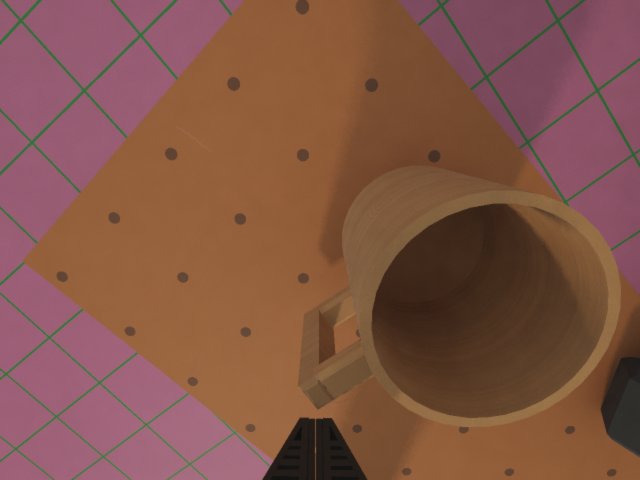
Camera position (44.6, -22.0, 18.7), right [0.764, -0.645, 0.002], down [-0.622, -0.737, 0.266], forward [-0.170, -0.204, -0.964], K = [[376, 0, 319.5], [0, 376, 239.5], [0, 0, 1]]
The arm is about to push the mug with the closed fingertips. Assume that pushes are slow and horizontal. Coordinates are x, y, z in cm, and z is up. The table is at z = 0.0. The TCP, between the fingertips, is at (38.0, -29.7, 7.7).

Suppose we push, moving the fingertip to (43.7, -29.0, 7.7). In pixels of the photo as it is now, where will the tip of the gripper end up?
(437, 325)

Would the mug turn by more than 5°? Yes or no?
No
